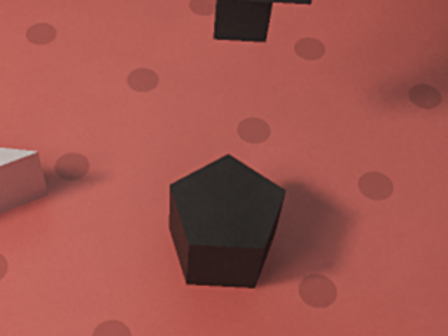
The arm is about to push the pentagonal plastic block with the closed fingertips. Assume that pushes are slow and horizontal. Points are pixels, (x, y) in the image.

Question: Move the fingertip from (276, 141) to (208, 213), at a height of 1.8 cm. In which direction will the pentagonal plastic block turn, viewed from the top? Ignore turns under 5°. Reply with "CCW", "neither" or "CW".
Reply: CCW
